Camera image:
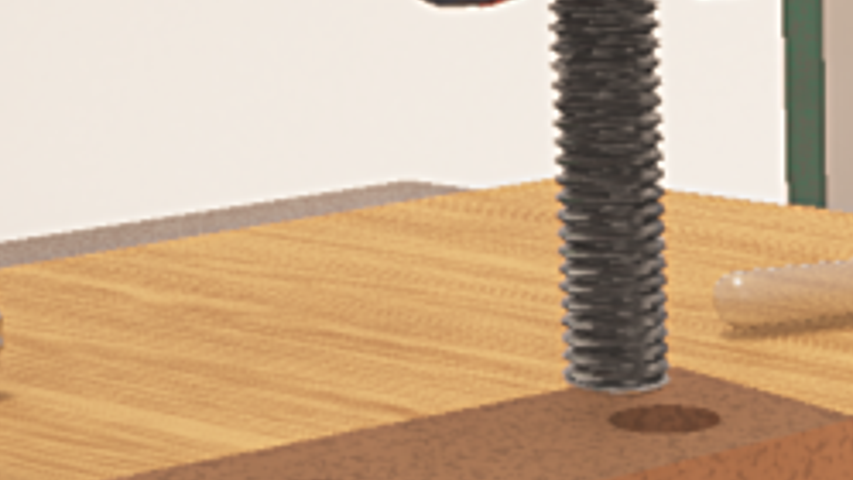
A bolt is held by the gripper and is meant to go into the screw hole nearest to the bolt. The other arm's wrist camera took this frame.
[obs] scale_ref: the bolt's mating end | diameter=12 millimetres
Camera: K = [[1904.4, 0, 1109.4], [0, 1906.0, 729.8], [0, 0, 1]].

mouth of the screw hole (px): [665, 419]
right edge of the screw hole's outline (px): [721, 418]
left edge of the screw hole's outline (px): [608, 420]
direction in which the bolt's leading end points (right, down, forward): [-0.08, 0.89, 0.44]
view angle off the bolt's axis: 74°
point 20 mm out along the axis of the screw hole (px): [656, 240]
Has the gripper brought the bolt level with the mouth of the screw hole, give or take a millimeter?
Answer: no
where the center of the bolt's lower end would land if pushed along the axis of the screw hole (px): [619, 417]
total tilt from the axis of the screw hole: 3°
